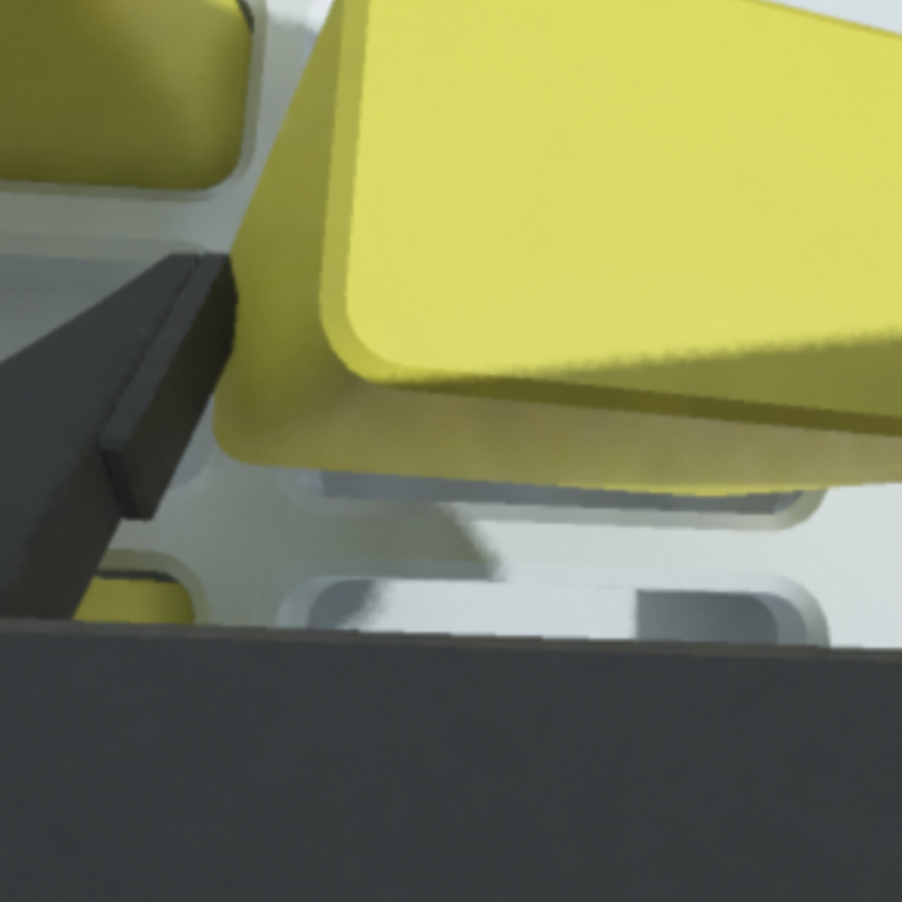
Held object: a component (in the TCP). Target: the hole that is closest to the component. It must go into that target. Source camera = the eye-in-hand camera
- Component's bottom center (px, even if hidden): (502, 370)
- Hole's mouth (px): (557, 390)
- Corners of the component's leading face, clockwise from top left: (240, 233), (736, 301), (729, 488), (219, 452)
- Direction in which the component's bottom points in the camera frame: [-0.40, 0.12, 0.91]

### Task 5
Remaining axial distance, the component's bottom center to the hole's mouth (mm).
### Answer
Can't tell exactly when looking along the axis: roughly 0 to 13 mm. A look from the side would settle it.
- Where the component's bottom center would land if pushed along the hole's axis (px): (505, 387)

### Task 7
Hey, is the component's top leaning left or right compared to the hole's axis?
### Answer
Right

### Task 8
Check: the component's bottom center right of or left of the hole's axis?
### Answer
Left

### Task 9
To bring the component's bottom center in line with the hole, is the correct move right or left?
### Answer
Right

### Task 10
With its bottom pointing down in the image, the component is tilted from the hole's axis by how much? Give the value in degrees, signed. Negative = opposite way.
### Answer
-3

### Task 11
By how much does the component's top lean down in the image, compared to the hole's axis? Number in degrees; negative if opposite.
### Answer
3
